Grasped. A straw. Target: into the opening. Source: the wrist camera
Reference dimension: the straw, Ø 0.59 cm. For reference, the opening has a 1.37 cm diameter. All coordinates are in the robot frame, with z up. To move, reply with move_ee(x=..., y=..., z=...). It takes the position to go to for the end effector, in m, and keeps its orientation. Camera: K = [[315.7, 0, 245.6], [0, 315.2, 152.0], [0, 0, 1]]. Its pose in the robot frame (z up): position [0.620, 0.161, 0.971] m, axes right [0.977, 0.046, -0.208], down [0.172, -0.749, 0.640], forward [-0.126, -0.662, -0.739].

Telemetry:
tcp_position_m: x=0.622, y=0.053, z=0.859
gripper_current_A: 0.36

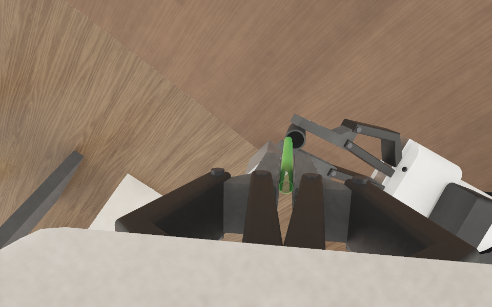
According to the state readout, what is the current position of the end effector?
x=0.622, y=0.053, z=0.859
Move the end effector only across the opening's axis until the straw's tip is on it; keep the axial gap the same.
move_ee(x=0.627, y=0.054, z=0.859)
